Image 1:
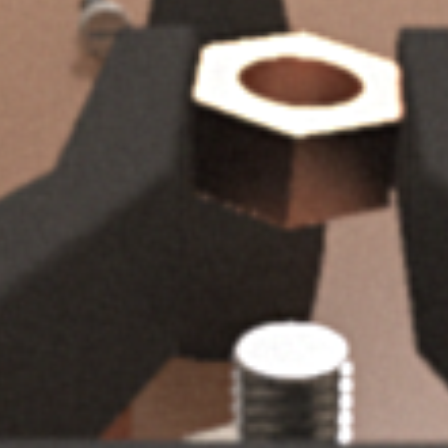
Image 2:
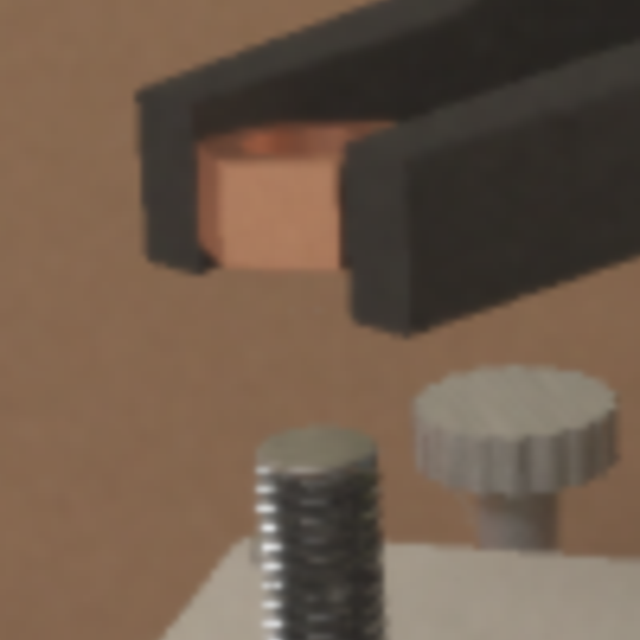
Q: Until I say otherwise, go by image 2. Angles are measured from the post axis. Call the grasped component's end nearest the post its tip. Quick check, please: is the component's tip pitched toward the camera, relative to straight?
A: Yes
